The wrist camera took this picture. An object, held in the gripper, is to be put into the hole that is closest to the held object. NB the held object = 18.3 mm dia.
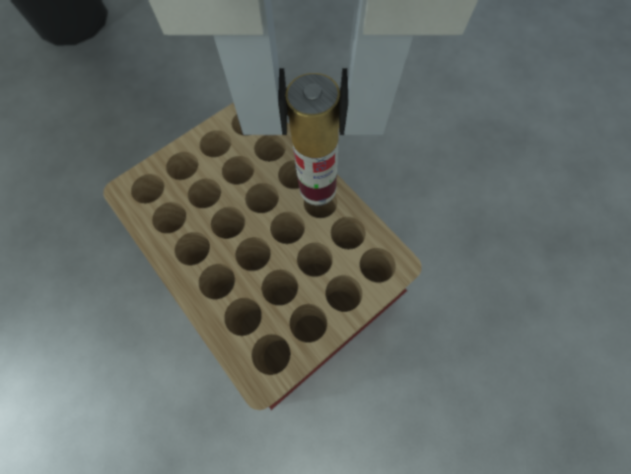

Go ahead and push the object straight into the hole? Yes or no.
No. Move the object 1.3 mm right and 3.4 mm farther from the camera. Then guide it straight in.
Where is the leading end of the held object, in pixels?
(318, 188)
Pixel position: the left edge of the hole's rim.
(303, 202)
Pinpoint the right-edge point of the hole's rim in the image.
(337, 202)
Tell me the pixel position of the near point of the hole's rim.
(320, 218)
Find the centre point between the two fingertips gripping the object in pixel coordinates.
(313, 120)
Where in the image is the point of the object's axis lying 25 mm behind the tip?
(316, 160)
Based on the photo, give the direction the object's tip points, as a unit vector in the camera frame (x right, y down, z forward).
[0.04, 0.35, 0.94]
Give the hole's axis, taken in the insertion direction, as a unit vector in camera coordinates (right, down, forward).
[0.02, 0.33, 0.94]
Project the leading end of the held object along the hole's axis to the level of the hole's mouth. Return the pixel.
(318, 208)
